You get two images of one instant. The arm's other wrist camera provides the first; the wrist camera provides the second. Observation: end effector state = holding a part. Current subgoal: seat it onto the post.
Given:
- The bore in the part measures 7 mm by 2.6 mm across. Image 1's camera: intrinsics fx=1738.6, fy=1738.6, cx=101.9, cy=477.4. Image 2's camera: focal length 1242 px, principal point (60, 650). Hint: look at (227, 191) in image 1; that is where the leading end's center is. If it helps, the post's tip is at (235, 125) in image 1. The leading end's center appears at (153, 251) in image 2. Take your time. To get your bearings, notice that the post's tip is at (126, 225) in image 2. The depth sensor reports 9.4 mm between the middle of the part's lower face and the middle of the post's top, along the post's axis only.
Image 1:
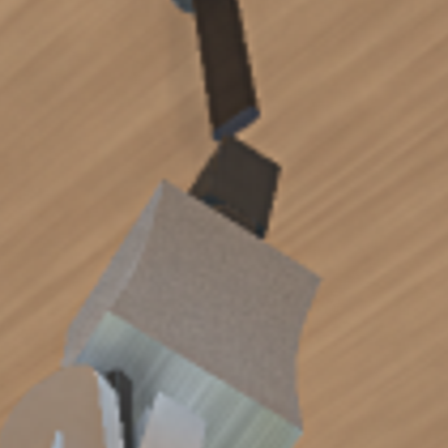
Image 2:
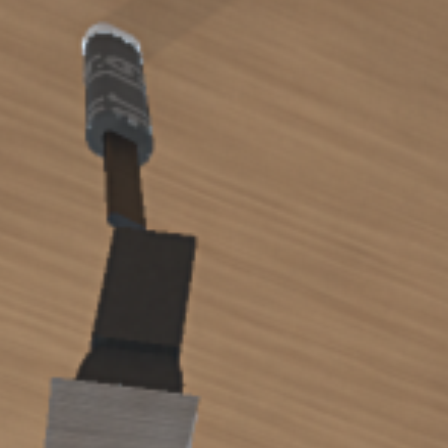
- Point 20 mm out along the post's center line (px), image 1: (251, 219)
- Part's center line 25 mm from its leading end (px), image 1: (205, 263)
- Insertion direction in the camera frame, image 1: [-0.03, -0.67, 0.75]
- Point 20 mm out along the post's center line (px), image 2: (131, 281)
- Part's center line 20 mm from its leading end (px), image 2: (136, 347)
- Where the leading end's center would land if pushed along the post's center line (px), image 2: (150, 226)
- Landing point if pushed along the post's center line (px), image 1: (220, 148)

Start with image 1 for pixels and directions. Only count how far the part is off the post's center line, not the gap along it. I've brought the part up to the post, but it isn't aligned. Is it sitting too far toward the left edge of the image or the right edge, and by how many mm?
The left edge, 2.2 mm

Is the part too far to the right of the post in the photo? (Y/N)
N

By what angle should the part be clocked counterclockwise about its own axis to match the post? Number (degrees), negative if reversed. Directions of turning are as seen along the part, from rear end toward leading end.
-22

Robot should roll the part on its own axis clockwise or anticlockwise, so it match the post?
clockwise

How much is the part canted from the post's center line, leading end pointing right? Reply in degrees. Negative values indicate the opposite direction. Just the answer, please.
8

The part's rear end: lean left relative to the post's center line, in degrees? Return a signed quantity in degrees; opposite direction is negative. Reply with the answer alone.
8

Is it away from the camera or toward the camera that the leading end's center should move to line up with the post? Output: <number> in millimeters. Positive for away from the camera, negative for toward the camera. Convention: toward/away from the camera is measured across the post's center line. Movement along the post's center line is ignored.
-2.8

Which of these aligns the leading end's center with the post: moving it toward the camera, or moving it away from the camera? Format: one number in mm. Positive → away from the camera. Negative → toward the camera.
-2.8

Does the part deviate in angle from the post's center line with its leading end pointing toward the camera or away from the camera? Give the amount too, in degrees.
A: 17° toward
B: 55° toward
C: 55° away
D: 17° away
D
